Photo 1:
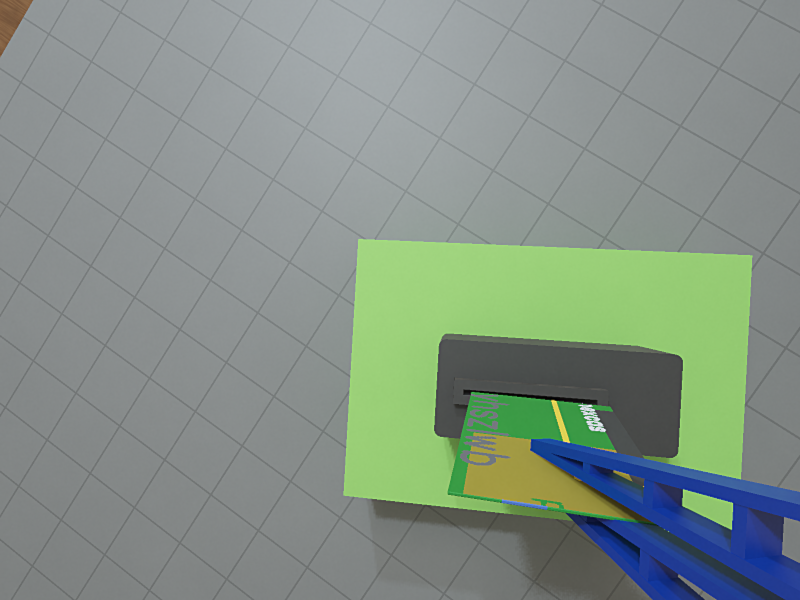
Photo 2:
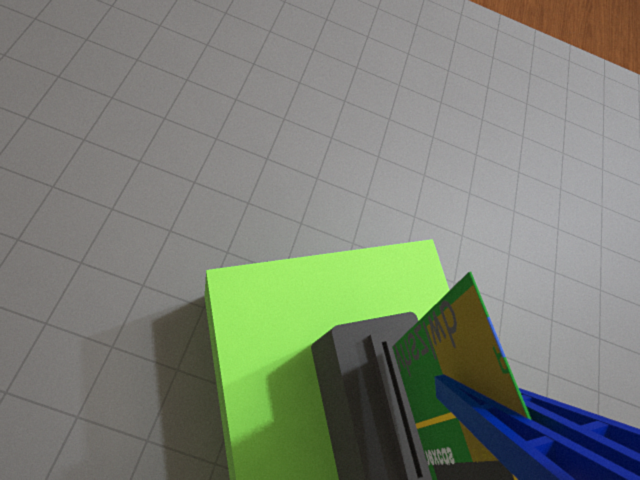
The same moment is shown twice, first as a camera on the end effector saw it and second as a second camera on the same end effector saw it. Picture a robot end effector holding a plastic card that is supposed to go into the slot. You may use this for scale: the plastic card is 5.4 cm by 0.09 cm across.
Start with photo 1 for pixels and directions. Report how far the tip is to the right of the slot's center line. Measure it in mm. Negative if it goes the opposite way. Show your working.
Tip at [538, 400], slot at [529, 397]
Gap along the axis ≈ 8.2 mm
Pushed straight in, it lands at [535, 396]
Its miss has a component of 6.1 px to the right
Scale that way ≈ 2.43 px/mm
Offset = 6.1 / 2.43 = 2.5 mm
So: +2.5

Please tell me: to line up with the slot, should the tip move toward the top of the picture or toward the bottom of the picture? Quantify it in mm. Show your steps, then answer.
Tip at [538, 400], slot at [529, 397]
Gap along the axis ≈ 8.2 mm
Pushed straight in, it lands at [535, 396]
Its miss has a component of 1.5 px toward the top of the picture
Scale that way ≈ 2.37 px/mm
Offset = 1.5 / 2.37 = 0.6 mm
So: Down, 0.6 mm

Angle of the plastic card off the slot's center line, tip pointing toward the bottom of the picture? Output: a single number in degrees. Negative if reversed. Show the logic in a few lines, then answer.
Tip at [538, 400]
50 mm back along its center line: [549, 449]
If it were straight, that would be at [566, 432]
The difference has a component of 18.0 px toward the bottom of the picture
At about 3.3 px/mm, that's 18.0 / 3.3 = 5.5 mm
Its back end leans asin(5.5 / 50) = 6° that way, so its tip points toward the top of the picture
So: -6

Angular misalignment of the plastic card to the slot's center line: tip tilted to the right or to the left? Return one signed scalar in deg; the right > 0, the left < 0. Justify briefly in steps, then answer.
Tip at [538, 400]
50 mm back along its center line: [549, 449]
If it were straight, that would be at [566, 432]
The difference has a component of 16.9 px to the left
At about 3.4 px/mm, that's 16.9 / 3.4 = 5.0 mm
Its back end leans asin(5.0 / 50) = 6° that way, so its tip points to the right
So: +6
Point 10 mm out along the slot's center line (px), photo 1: [533, 402]
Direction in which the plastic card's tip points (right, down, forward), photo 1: [0.22, -0.09, 0.97]
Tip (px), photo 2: [412, 411]
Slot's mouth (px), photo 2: [401, 406]
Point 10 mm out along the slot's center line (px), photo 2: [410, 405]
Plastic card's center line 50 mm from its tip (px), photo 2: [457, 392]
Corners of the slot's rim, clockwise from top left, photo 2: [381, 342], [386, 341], [422, 476], [417, 477]
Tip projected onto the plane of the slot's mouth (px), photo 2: [404, 412]
